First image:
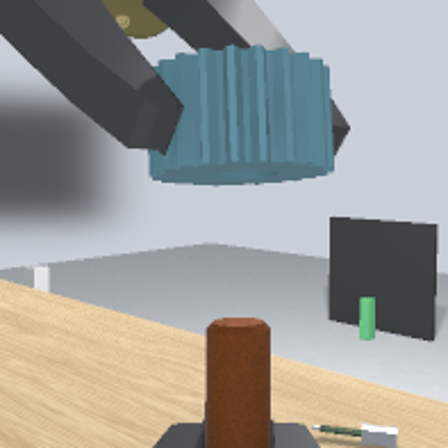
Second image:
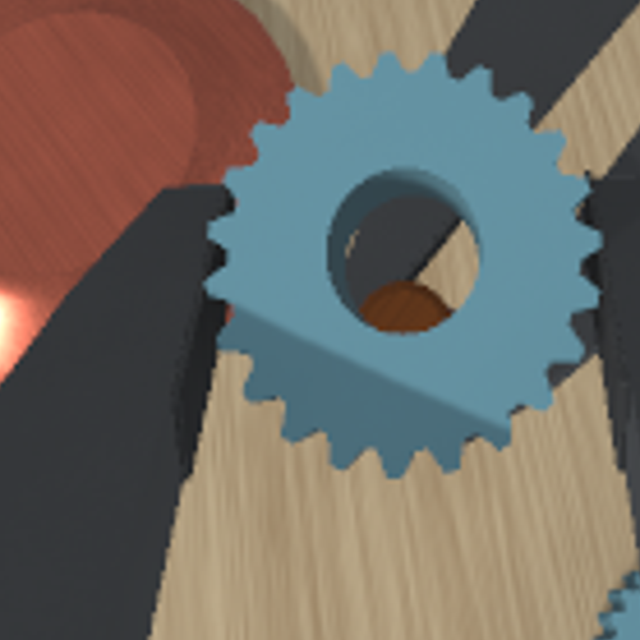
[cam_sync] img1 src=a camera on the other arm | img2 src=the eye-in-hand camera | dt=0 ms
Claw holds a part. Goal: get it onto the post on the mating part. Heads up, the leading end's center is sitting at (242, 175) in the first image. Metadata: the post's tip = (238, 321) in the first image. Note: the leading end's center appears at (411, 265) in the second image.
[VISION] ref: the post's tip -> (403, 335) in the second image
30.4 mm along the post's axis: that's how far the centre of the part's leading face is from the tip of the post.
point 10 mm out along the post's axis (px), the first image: (238, 273)
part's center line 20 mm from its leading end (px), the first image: (238, 79)
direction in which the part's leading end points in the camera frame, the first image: [0.04, 0.99, -0.09]
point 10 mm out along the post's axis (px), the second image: (399, 327)
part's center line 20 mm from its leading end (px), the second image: (403, 249)
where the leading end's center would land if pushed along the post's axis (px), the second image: (419, 300)
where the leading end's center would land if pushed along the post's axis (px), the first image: (242, 325)
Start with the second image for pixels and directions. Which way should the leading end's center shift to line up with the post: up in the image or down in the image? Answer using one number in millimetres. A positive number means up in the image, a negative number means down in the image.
-4.2
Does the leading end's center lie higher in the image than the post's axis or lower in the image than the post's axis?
higher
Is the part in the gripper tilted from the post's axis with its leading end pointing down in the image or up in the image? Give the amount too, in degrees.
up, 4 deg
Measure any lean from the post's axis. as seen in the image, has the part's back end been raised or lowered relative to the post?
it's been lowered.
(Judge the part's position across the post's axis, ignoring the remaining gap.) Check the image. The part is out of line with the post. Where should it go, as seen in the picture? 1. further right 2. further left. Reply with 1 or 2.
2
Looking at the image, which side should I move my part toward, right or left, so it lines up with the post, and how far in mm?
Left, 2.1 mm
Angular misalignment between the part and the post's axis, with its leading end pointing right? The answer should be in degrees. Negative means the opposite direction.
0
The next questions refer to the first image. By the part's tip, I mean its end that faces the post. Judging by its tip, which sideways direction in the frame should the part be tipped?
Left
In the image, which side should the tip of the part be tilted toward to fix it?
Left
